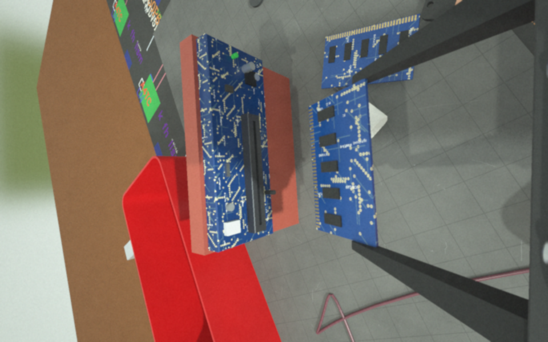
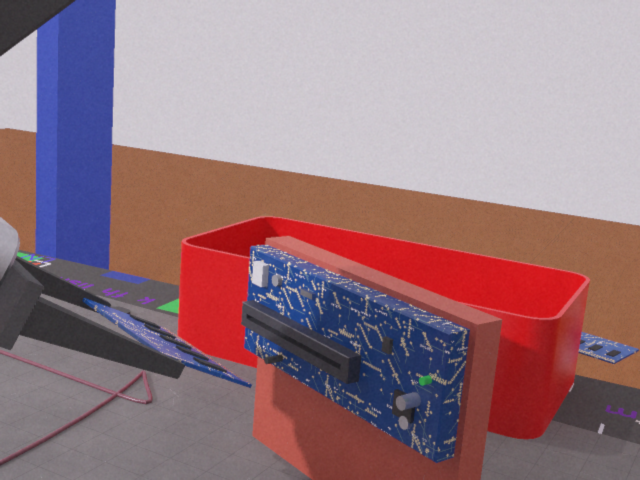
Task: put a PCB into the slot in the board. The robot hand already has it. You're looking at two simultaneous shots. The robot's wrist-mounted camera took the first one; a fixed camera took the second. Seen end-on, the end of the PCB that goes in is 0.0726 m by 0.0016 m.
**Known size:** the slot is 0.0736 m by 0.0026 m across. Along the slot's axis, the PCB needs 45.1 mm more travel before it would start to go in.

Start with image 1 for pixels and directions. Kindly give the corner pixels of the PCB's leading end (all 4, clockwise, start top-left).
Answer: (308, 109), (310, 109), (318, 226), (316, 226)

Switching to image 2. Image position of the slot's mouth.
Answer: (290, 340)

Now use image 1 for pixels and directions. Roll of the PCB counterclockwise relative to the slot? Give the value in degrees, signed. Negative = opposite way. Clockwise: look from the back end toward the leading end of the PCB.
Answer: 0

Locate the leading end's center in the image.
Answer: (313, 167)

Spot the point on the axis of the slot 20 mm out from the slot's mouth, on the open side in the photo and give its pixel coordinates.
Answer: (279, 170)

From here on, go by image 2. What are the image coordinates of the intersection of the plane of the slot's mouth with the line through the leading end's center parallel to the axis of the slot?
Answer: (290, 340)

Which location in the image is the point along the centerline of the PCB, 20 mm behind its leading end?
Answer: (168, 343)

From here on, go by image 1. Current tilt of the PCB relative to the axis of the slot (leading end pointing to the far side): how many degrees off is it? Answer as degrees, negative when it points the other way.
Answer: 26

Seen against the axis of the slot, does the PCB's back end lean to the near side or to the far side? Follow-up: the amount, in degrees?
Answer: 26° to the near side

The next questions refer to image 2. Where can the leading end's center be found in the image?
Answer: (205, 356)

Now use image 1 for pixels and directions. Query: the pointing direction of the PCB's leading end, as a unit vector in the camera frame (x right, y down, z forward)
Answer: [-0.42, 0.04, 0.91]

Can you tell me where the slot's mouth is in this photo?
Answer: (257, 172)

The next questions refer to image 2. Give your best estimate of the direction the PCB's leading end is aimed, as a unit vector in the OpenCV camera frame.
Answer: [0.67, 0.36, 0.65]

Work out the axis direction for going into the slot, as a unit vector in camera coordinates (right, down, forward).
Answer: [0.79, -0.08, 0.61]

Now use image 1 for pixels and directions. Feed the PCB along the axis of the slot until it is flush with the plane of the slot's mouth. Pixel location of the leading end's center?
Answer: (257, 172)
